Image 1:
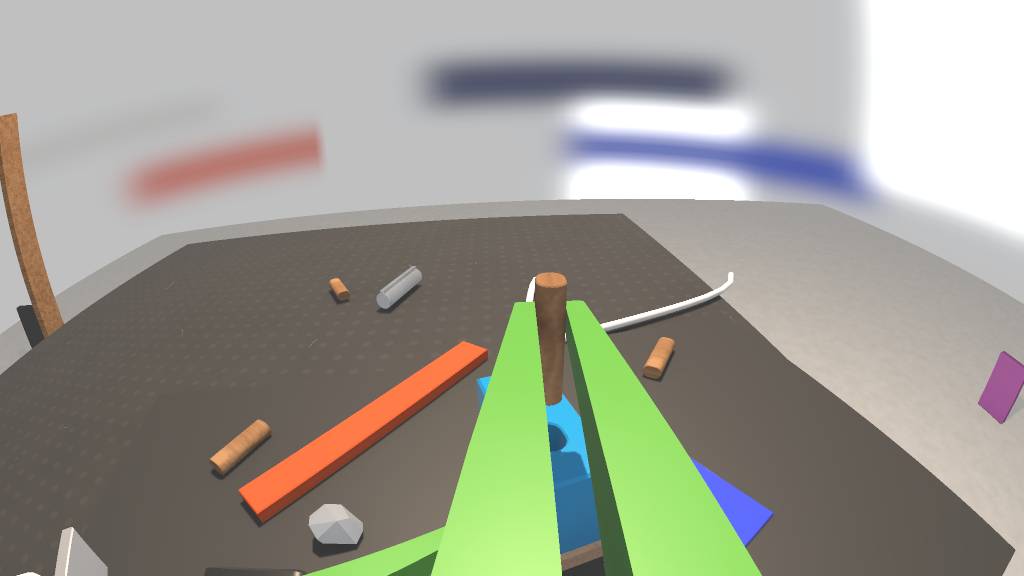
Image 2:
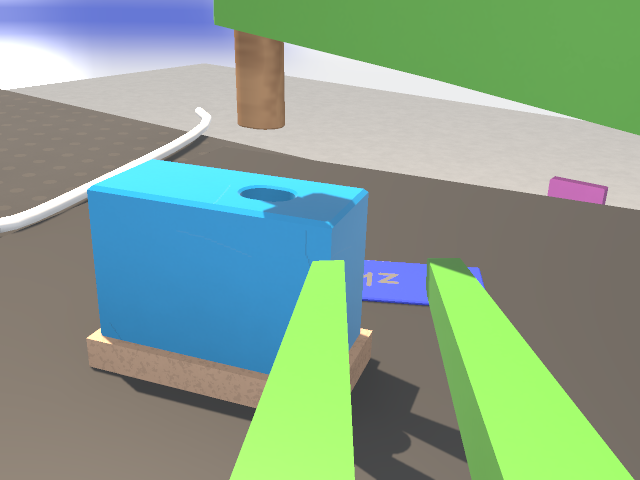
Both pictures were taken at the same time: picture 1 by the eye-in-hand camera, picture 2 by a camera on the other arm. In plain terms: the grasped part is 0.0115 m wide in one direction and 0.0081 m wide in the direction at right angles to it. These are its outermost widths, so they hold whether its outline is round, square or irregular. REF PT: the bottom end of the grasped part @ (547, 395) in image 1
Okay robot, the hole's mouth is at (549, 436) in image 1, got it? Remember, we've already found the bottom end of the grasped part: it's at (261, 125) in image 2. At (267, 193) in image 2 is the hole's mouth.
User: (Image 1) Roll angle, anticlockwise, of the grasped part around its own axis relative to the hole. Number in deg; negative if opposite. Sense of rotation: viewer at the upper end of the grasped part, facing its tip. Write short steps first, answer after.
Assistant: Across its tip, its midline runs from (534, 395) to (561, 394)
Matched to the hole, that would run from (535, 398) to (560, 392)
So it's rolled about 19° clockwise
=> -19
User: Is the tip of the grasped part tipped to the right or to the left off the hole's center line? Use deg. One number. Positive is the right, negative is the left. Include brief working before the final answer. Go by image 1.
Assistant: Tip at (547, 395)
30 mm back along its center line: (550, 302)
If it were straight, that would be at (549, 304)
The difference has a component of 1.2 px to the right
At about 3.76 px/mm, that's 1.2 / 3.76 = 0.3 mm
Its upper end leans asin(0.3 / 30) = 1° that way, so its tip points to the left
=> -1
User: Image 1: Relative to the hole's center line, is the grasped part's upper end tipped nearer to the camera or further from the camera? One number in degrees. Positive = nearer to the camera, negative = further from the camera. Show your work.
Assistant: If it were straight, the grasped part would be seen about 52° from end-on
It's seen about 55° from end-on
Its upper end leans 55 - 52 = 3° further from the camera, so its tip points nearer to the camera
=> -3
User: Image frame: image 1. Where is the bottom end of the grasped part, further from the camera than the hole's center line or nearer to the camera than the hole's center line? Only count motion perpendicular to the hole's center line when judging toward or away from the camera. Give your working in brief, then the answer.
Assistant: Image 1: tip at (547, 395), hole at (549, 436)
Image 2: tip at (261, 125), hole at (267, 193)
Let g be the gap along the axis, d the offset away from image 1's camera, and s the offset to the right in image 1
s ≈ -0.8 mm
In image 1 it looks 12.3 mm out along the axis: 0.73 g + 0.68 d = 12.3
In image 2 it looks -1.5 mm across the axis (right is positive): -0.67 d + 0.74 s = -1.5
Solving: g = 15.6 mm, d = 1.4 mm
=> further
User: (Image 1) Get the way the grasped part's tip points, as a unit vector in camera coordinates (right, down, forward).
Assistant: [0.01, 0.94, 0.35]
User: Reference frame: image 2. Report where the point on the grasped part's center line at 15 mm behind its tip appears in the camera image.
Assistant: (259, 56)
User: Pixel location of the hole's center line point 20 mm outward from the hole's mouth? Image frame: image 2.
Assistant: (268, 106)
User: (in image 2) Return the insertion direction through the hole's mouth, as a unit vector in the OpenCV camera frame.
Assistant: [-0.03, 0.93, 0.37]
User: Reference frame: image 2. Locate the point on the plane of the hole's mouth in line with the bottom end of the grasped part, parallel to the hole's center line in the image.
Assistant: (261, 192)
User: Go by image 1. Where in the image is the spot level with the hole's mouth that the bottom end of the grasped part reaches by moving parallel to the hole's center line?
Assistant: (547, 433)
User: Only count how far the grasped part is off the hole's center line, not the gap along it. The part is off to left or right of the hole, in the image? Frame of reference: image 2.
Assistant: Left
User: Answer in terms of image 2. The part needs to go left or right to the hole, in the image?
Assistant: Right
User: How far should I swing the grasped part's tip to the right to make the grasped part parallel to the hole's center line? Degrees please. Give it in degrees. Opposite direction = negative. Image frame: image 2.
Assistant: -2
